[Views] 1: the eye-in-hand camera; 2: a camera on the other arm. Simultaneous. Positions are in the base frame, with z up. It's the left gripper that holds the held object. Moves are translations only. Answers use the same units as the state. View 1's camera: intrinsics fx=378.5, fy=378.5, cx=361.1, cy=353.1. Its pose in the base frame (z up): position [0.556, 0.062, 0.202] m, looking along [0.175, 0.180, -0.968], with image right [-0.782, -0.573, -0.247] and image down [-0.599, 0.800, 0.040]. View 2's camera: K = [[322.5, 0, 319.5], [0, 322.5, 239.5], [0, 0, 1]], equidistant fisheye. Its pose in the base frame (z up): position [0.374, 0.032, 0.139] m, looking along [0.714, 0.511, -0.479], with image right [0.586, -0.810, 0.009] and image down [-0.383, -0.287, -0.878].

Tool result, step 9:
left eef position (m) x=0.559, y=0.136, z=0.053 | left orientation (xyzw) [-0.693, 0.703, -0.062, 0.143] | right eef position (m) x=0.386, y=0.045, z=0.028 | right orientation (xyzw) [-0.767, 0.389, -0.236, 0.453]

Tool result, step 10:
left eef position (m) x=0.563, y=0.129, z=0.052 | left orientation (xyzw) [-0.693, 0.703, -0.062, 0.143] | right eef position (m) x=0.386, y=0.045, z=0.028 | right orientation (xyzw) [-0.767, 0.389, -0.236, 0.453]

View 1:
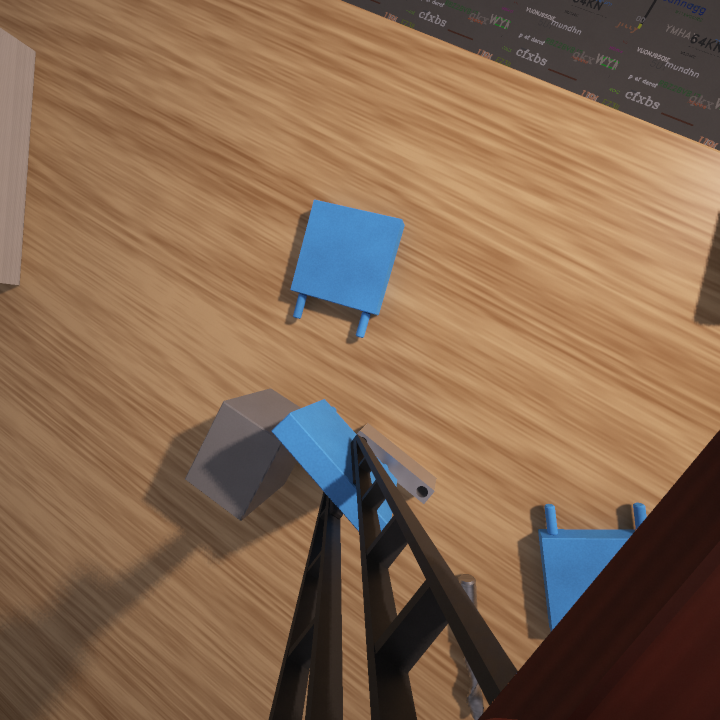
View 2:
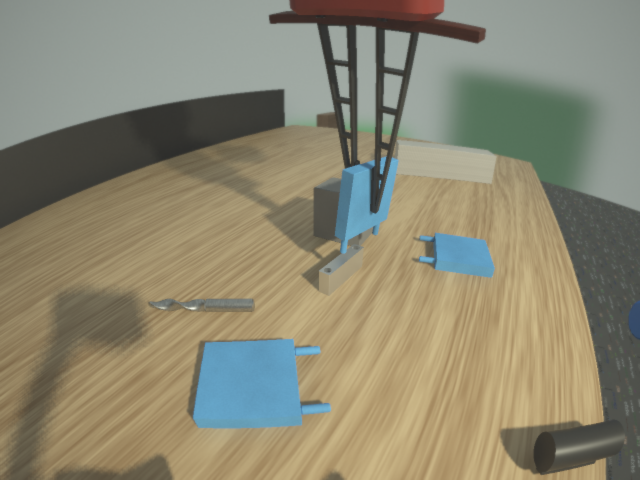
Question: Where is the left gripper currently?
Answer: x=0.563, y=0.129, z=0.052

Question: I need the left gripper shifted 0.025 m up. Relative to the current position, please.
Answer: x=0.000, y=0.000, z=0.025
